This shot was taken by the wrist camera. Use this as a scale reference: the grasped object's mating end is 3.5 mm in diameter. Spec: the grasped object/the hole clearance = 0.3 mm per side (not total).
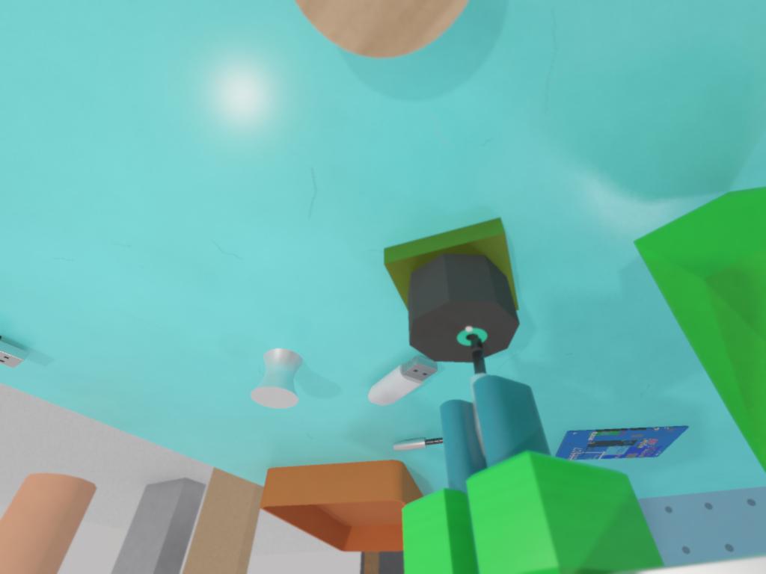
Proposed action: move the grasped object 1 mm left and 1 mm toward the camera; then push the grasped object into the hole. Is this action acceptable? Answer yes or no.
Yes. It's already straight, so go ahead.
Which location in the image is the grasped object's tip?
(475, 339)
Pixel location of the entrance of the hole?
(472, 337)
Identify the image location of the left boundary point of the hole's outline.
(465, 337)
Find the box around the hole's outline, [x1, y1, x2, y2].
[465, 333, 478, 340]
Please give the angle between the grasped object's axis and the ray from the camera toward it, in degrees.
55.7
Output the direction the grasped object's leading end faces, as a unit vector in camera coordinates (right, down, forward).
[0.04, -0.74, 0.67]
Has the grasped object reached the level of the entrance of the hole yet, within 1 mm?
Yes
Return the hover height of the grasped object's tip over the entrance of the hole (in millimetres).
0
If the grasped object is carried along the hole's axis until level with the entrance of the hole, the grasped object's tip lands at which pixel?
(475, 338)
